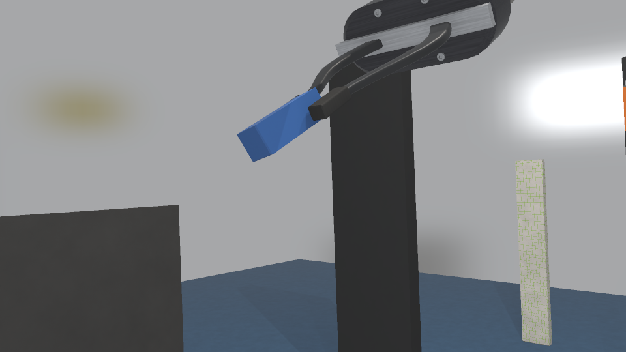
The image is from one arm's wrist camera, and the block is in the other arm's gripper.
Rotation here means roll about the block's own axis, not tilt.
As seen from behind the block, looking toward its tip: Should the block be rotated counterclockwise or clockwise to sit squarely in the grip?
counterclockwise
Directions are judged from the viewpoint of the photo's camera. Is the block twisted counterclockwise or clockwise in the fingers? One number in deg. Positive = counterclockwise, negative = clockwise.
+12
